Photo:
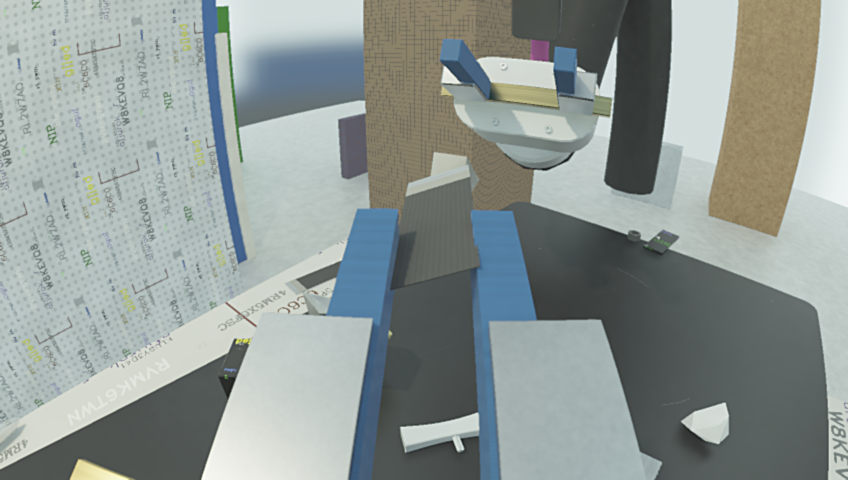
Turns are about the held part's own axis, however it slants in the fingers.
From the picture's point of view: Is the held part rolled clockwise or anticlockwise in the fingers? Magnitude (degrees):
Anticlockwise, 20 degrees
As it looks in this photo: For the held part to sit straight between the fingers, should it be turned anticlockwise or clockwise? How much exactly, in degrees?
Clockwise, 20 degrees
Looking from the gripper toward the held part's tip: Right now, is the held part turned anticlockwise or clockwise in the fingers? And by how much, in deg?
Anticlockwise, 20 degrees
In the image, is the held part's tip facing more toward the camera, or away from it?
Away
